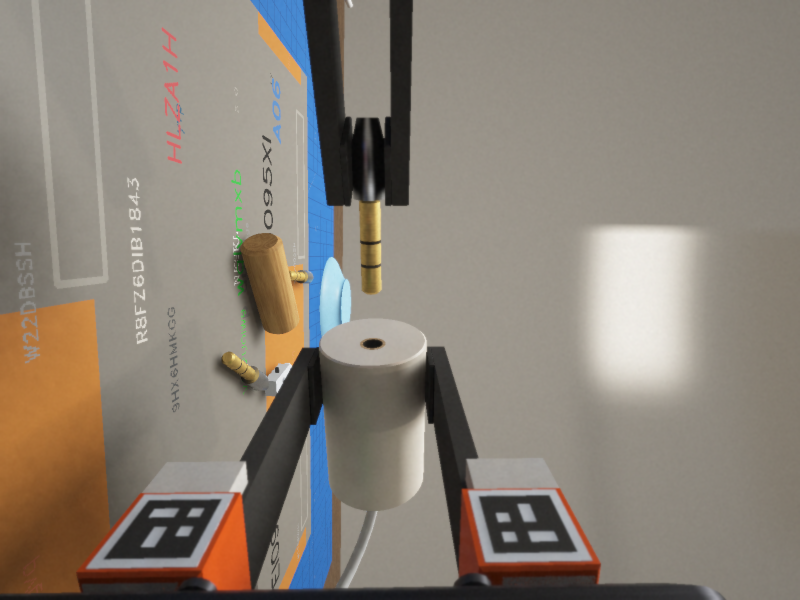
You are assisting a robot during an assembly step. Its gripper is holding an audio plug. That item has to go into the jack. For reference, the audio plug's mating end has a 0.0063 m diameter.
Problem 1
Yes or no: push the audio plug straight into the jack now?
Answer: Yes. It's lined up and straight, so push it straight in.
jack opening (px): (372, 343)
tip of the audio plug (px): (371, 292)
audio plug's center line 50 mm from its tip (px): (367, 126)
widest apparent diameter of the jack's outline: 20 px
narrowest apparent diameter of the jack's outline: 9 px
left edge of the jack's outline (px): (362, 344)
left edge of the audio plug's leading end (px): (364, 292)
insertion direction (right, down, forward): [0.00, 0.93, 0.37]
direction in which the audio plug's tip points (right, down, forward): [0.00, 0.93, 0.36]
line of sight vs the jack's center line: 63°
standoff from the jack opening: 18.6 mm
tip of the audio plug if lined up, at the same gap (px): (371, 292)
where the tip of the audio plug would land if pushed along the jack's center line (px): (372, 343)
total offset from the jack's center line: 0.0 mm
